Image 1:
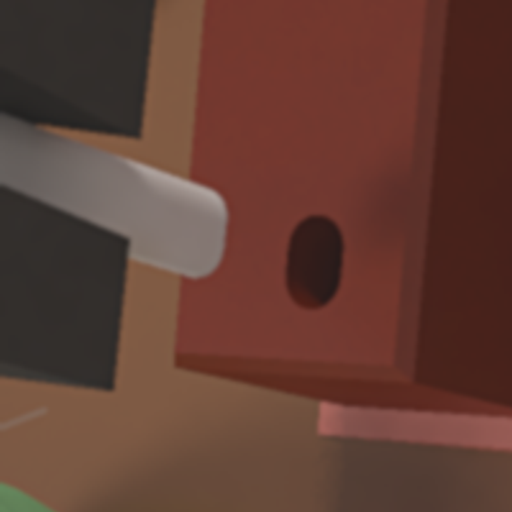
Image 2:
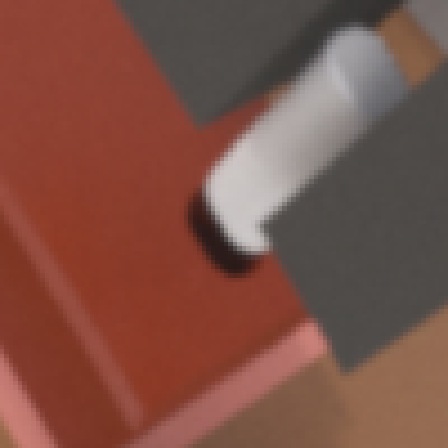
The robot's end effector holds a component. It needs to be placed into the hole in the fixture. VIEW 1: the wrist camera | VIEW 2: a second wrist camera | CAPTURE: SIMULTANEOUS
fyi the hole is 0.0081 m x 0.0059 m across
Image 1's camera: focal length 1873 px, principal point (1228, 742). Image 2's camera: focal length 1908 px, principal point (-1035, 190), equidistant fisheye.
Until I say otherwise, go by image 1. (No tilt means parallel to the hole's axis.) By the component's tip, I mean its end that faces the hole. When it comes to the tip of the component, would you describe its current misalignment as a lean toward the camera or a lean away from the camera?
Away
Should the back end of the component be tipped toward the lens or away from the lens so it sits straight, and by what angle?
Away from the lens, 3°
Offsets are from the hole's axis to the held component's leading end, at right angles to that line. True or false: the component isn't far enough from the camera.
False
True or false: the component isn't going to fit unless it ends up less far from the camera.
True
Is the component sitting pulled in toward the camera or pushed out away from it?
Pushed out away from the camera, 2.1 mm.
